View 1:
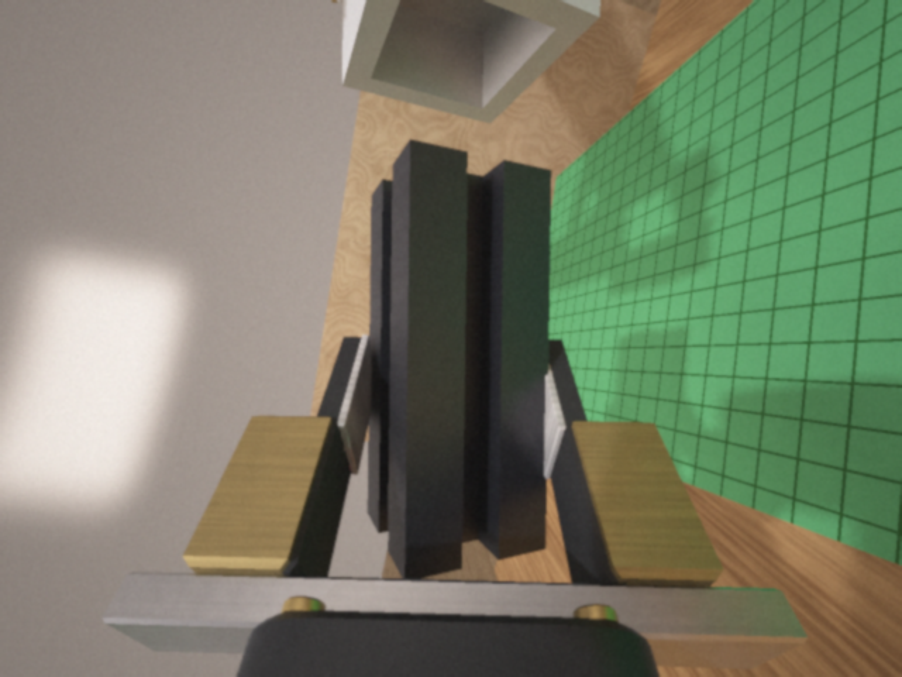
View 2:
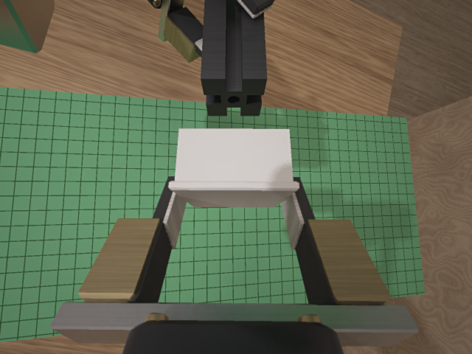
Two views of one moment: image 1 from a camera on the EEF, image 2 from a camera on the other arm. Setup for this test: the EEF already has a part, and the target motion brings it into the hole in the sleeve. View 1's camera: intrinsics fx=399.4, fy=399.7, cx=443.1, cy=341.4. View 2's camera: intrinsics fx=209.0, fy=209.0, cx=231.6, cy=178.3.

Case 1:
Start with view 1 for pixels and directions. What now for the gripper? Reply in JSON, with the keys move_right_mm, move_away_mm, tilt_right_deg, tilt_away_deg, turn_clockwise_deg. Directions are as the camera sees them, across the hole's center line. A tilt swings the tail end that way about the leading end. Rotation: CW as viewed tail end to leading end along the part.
{"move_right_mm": -0.1, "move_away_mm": 0.1, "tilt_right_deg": 0, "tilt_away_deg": 0, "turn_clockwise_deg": 0}

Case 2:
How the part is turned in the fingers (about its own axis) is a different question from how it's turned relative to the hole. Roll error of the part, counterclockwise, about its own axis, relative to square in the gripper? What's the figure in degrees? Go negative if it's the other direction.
-24
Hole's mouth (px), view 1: (454, 55)
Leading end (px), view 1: (453, 183)
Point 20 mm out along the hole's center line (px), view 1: (453, 146)
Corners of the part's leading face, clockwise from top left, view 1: (410, 138), (551, 169), (480, 212), (371, 195)
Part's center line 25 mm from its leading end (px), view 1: (451, 296)
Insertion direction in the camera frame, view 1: [0.01, -1.00, -0.01]
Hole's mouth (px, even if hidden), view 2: (233, 150)
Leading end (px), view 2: (233, 100)
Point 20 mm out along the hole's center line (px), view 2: (234, 114)
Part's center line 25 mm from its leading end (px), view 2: (233, 60)
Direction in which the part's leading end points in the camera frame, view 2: [0.00, 0.96, -0.27]
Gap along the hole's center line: 28.3 mm
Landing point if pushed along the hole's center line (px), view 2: (233, 150)
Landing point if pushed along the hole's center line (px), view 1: (455, 55)

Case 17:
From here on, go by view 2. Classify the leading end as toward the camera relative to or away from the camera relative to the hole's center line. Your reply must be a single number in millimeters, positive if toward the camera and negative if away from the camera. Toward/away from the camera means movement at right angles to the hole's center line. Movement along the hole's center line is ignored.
0.0
